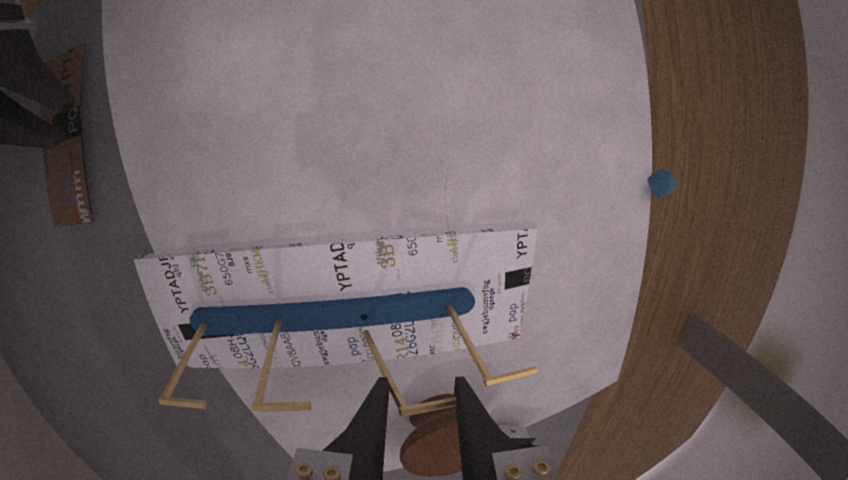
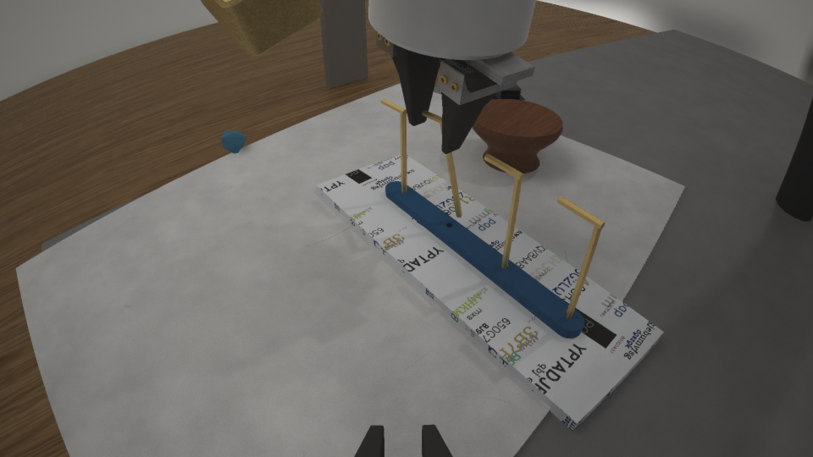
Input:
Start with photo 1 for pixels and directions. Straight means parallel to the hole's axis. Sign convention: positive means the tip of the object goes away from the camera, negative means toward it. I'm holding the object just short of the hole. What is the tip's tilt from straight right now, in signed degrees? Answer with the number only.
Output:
6.7
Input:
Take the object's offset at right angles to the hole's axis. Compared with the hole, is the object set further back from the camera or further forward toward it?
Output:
Further back
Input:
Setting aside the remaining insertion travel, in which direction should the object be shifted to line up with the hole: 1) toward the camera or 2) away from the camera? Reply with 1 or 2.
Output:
1
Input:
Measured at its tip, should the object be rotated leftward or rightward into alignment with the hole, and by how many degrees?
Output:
Rightward, 9.8°
